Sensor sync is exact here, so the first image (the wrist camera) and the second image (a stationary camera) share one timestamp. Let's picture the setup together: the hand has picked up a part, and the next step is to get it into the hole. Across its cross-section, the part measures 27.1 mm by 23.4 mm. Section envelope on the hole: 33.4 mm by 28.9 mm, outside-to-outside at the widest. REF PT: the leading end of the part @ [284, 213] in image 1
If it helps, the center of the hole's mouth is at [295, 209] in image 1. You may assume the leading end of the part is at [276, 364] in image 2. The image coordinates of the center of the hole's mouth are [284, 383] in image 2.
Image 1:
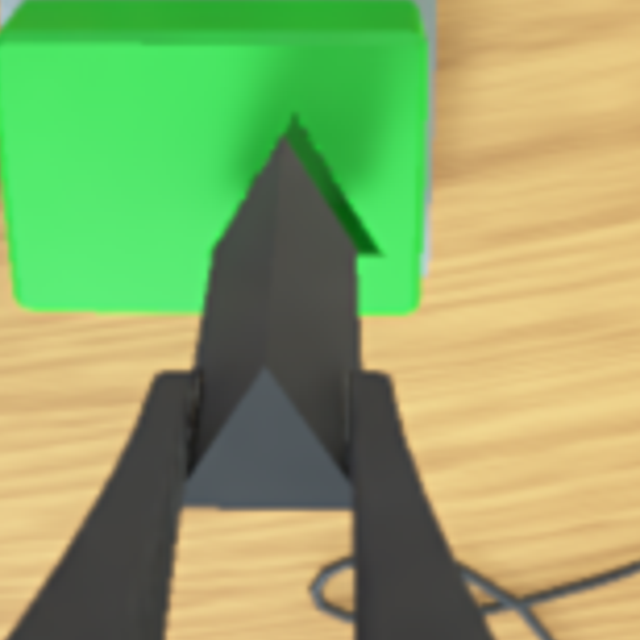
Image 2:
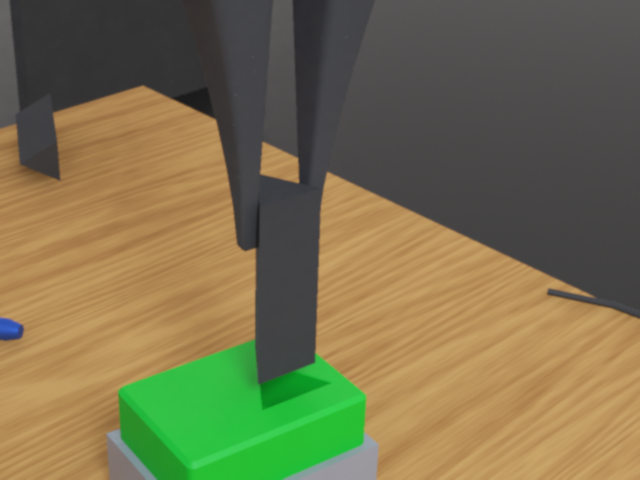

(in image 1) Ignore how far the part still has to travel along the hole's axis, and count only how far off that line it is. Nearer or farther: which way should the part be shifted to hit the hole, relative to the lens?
Farther

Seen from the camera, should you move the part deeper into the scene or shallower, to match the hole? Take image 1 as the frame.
Deeper
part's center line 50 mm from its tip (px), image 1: [274, 355]
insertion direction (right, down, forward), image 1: [0.00, -0.29, 0.96]
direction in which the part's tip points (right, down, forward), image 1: [0.00, -0.29, 0.96]
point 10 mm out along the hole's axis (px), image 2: [284, 362]
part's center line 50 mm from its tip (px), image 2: [277, 254]
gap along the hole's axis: 8 mm
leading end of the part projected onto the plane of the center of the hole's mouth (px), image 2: [275, 381]
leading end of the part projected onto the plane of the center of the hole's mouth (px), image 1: [285, 194]

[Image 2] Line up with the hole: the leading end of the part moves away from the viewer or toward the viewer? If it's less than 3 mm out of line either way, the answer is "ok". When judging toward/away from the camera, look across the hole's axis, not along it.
ok
